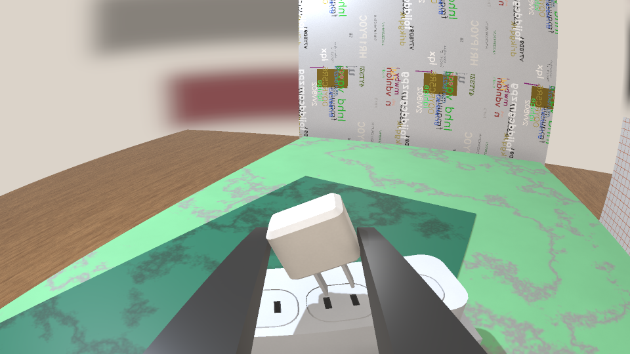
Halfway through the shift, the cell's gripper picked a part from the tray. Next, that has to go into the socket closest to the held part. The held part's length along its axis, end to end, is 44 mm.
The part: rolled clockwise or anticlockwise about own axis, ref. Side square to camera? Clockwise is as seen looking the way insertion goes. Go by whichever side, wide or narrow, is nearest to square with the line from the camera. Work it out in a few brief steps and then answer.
Across its bottom, its midline runs from (325, 292) to (354, 283)
Square to the camera, that would run from (325, 294) to (353, 280)
So it's rolled about 14° clockwise
=> clockwise
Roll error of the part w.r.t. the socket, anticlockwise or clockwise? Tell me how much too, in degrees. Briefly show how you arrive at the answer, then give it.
Across its bottom, its midline runs from (325, 292) to (354, 283)
Matched to the socket, that would run from (325, 293) to (353, 281)
So it's rolled about 8° clockwise
=> clockwise, 8 degrees
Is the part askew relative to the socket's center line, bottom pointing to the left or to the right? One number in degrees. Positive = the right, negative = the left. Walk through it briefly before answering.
Bottom at (339, 287)
30 mm back along its center line: (315, 238)
If it were straight, that would be at (342, 232)
The difference has a component of 27.0 px to the left
At about 2.43 px/mm, that's 27.0 / 2.43 = 11.1 mm
Its rear end leans asin(11.1 / 30) = 22° that way, so its bottom points to the right
=> 22
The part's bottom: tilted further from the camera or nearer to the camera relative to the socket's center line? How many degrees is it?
further, 6 degrees
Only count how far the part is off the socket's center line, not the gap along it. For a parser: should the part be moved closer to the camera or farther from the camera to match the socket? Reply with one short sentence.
It should be moved closer to the camera.
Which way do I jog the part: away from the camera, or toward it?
toward
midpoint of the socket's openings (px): (341, 301)
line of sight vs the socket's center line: 48 degrees
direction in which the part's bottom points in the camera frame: [0.38, 0.85, 0.36]
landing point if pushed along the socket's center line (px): (339, 295)
